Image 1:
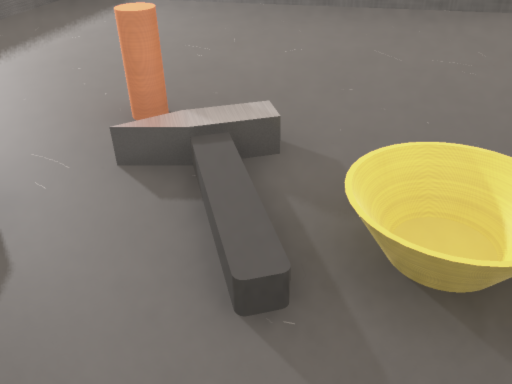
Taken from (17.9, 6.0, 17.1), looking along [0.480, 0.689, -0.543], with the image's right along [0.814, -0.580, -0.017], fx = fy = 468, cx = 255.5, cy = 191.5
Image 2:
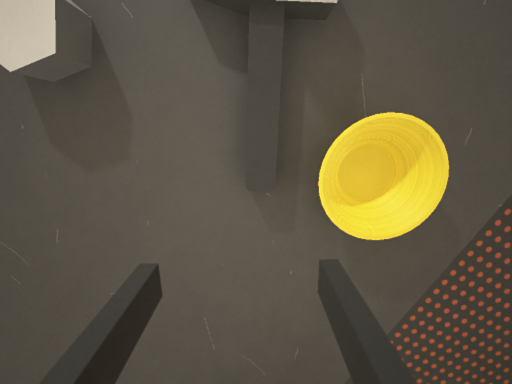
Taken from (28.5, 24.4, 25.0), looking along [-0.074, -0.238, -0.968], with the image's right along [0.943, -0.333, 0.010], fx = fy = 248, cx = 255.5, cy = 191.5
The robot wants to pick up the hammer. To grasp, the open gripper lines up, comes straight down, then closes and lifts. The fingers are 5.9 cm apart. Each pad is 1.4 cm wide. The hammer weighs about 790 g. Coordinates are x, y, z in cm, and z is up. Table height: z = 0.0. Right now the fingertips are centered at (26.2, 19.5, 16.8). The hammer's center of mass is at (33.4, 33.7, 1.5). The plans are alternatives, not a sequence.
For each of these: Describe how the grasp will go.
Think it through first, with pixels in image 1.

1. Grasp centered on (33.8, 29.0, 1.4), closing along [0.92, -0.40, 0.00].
Open fingertips: (211, 167) and (295, 157)
Their height above the table: 1.4 cm
Way in: a finger hits the hammer at (199, 153).
Answer: A finger hits the hammer on the way in.

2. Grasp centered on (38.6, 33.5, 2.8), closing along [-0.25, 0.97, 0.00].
Open fingertips: (242, 97) and (301, 115)
Their height above the table: 2.8 cm
Way in: clear.
The fingers overlap it by 0.3 cm from their tips.
They meet a corner or a slope.
That's too steep for friction to hold.
Answer: It slips out as the fingers close.
